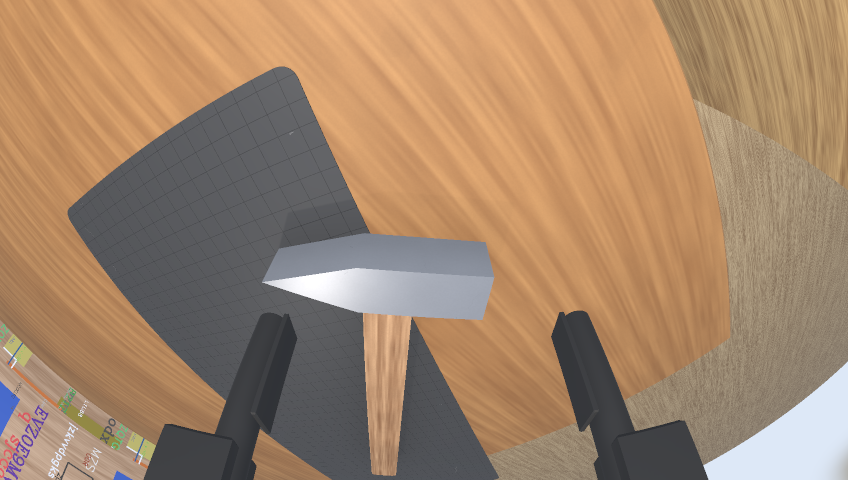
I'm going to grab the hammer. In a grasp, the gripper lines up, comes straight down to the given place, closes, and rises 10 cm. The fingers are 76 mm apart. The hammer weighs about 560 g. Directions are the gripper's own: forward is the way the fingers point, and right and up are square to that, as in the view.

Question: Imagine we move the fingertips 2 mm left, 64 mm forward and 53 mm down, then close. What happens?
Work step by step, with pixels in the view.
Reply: Open fingertips: (345, 304) and (494, 303)
Their height above the table: 16 mm
Way in: clear.
The fingers overlap it by 11 mm from their tips.
Width at the pads: 60 mm
Once gripped, the pads press on it about 5° from head-on.
Weight: about 560 g
Center of mass: (394, 302), 14 mm horizontally from the middle of where it's gripped
The pads can hold that.
Answer: It's held firmly, and lifts cleanly.
